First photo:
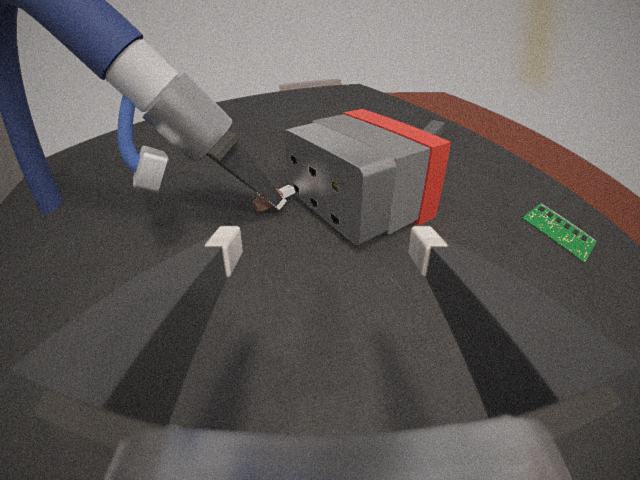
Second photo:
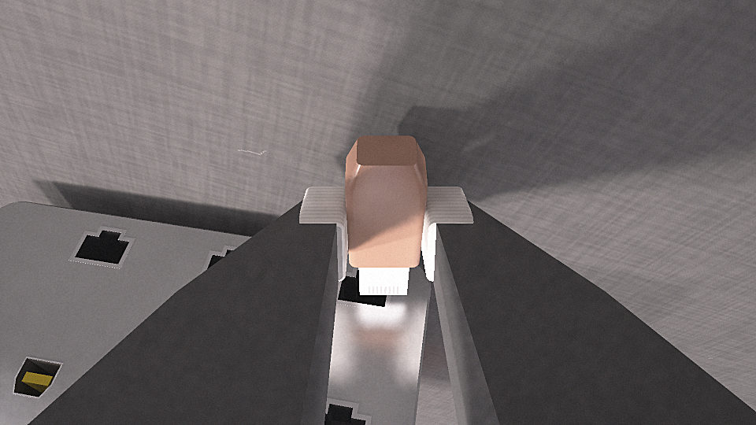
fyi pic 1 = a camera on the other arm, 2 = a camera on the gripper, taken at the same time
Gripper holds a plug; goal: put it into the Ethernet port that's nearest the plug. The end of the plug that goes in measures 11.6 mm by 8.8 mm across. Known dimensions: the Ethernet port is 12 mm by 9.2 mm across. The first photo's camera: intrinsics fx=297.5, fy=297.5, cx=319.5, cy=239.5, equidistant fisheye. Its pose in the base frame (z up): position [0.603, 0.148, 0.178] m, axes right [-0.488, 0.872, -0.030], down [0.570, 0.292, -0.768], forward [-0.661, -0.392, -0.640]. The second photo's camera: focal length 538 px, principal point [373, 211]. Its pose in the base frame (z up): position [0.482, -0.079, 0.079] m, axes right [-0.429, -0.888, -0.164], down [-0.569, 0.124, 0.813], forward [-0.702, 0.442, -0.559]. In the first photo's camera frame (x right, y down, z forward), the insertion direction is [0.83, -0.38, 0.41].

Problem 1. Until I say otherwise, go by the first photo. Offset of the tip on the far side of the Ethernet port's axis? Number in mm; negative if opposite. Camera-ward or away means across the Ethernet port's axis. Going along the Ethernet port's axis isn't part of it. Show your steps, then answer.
The first photo: tip at [291, 188], Ethernet port at [296, 188]
The second photo: tip at [383, 283], Ethernet port at [363, 291]
Let g be the gap along the axis, d the offset away from the first photo's camera, and s the offset downward in the first photo
s ≈ -1.2 mm
In the first photo it looks 4.4 mm out along the axis: 0.91 g + 0.4 d = 4.4
In the second photo it looks 4.9 mm across the axis (right is positive): 0.92 d - 0.39 s = 4.9
Solving: g = 2.7 mm, d = 4.8 mm
Final answer: 4.8
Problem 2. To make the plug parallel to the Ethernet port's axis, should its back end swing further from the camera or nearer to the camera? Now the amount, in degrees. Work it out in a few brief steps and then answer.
If it were straight, the plug would be seen about 67° from end-on
It's seen about 68° from end-on
Its back end leans 68 - 67 = 1° further from the camera, so its tip points nearer to the camera
Final answer: Nearer, 1 deg
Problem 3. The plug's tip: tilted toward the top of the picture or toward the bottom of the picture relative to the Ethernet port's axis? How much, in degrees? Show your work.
Tip at [291, 188]
30 mm back along its center line: [268, 200]
If it were straight, that would be at [267, 197]
The difference has a component of 2.9 px toward the bottom of the picture
At about 0.95 px/mm, that's 2.9 / 0.95 = 3.1 mm
Its back end leans asin(3.1 / 30) = 6° that way, so its tip points toward the top of the picture
Final answer: Up, 6 deg
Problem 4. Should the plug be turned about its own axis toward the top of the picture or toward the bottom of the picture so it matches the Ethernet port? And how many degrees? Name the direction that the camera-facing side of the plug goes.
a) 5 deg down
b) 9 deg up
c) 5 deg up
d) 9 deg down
d
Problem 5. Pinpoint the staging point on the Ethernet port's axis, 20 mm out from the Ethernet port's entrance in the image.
[279, 194]
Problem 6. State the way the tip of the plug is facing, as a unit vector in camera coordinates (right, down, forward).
[0.80, -0.47, 0.37]
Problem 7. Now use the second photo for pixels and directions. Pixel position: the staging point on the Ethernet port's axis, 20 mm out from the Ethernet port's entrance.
[363, 251]
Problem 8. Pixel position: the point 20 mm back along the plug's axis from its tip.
[384, 235]
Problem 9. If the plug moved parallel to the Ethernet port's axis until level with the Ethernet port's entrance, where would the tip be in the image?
[382, 288]
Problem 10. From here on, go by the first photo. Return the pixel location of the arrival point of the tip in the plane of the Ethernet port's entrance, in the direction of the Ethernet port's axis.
[294, 187]
